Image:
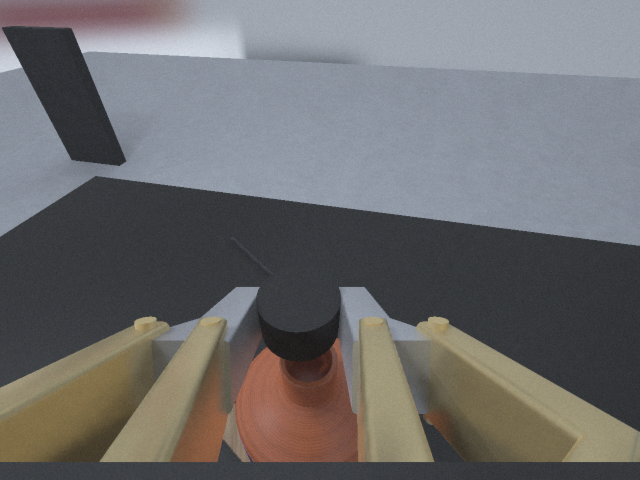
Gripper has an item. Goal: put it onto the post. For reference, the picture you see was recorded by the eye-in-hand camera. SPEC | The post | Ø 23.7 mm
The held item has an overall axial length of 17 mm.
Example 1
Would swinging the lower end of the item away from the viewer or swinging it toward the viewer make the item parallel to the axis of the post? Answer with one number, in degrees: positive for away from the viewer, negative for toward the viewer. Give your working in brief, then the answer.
Lower end at (300, 326)
10 mm back along its center line: (299, 308)
If it were straight, that would be at (299, 308)
The difference has a component of 0.0 px away from the viewer
At about 2.37 px/mm, that's 0.0 / 2.37 = 0.0 mm
Its rear end leans asin(0.0 / 10) = 0° that way
Final answer: 0
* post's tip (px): (308, 358)
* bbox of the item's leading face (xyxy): [261, 296, 338, 362]
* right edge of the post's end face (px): (336, 357)
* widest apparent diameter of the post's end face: 56 px
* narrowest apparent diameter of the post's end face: 52 px
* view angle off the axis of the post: 30°
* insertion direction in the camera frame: [0.00, 0.76, 0.65]
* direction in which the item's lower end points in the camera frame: [0.00, 0.76, 0.65]
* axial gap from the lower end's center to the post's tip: 21.7 mm
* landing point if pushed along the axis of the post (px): (301, 358)
